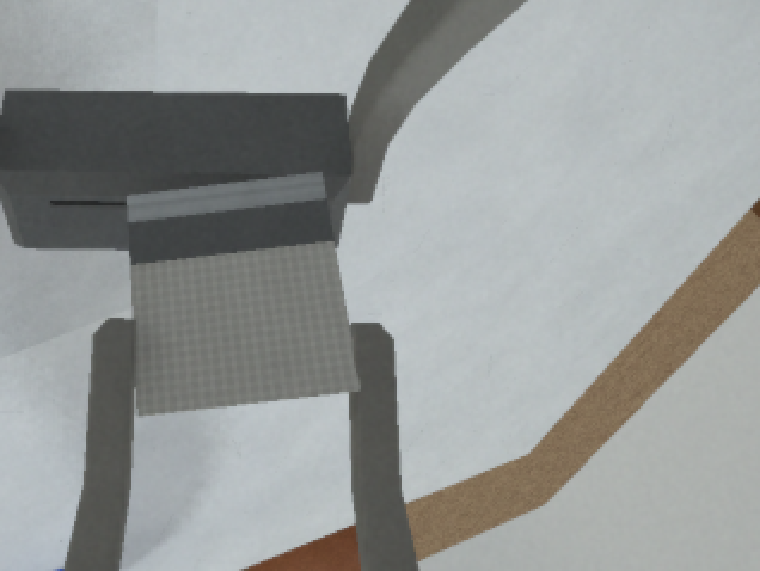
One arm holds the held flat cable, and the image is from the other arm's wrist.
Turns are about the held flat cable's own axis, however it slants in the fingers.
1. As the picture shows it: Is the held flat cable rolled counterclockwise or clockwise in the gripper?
counterclockwise
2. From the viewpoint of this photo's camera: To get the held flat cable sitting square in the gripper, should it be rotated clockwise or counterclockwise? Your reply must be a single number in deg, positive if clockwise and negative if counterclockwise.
+4.9
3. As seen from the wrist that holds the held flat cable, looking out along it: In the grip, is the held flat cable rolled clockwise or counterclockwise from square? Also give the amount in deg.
counterclockwise, 4.9°
